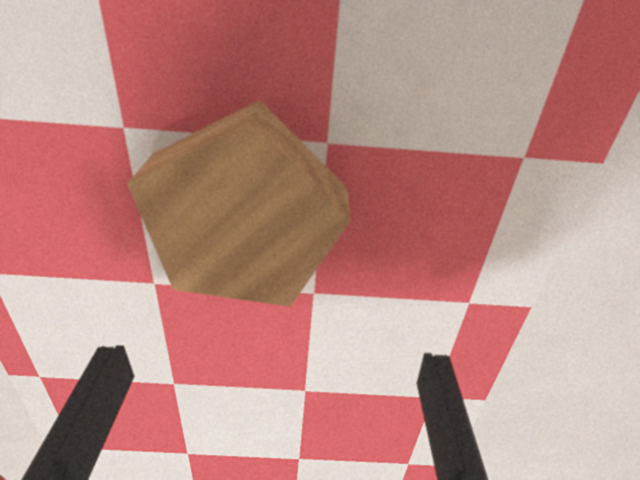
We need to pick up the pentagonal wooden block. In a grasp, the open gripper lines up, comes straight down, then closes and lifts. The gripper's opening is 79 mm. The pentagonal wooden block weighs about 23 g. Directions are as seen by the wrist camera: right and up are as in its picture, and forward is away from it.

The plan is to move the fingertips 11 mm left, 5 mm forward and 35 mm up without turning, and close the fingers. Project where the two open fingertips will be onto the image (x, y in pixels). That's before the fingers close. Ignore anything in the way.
(98, 230) and (375, 238)

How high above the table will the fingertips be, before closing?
11 mm

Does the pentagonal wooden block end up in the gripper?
Yes
